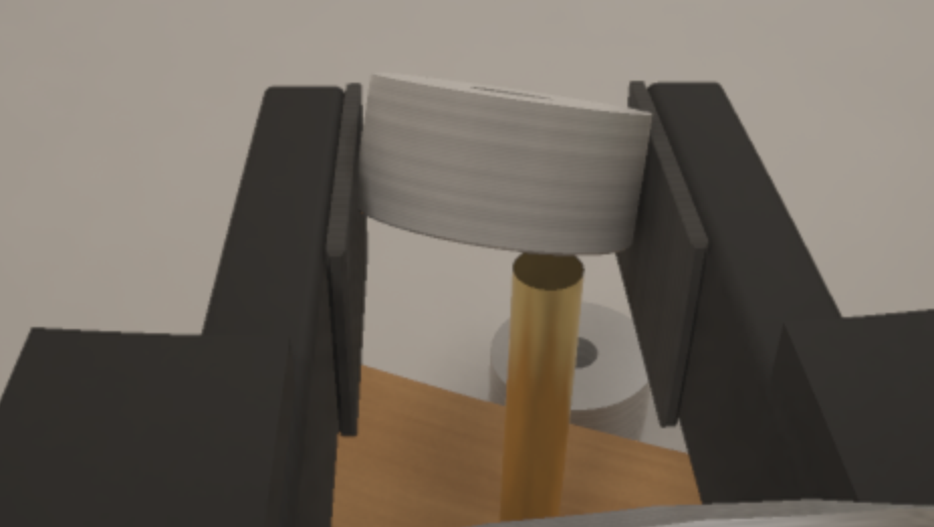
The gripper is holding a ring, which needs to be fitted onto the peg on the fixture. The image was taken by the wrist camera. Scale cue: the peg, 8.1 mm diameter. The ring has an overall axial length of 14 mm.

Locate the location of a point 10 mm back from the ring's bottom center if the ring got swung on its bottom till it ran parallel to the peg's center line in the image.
(494,142)
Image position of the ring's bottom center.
(491,223)
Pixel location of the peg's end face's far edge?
(548,247)
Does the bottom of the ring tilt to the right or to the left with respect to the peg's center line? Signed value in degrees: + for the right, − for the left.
-6
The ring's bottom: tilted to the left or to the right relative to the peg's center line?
Left
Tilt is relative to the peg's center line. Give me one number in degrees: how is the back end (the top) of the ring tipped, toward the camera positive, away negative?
-26°
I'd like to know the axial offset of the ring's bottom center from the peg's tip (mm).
8
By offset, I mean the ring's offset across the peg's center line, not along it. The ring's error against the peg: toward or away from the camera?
Toward
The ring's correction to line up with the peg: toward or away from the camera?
Away
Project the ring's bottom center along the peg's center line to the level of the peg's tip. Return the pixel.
(490,280)
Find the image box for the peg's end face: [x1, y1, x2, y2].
[512, 247, 584, 290]
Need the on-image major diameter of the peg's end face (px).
72
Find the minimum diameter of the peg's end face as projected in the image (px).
43
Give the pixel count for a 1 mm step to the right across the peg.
9.0
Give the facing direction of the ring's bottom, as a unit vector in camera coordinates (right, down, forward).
[-0.15, 0.99, -0.02]
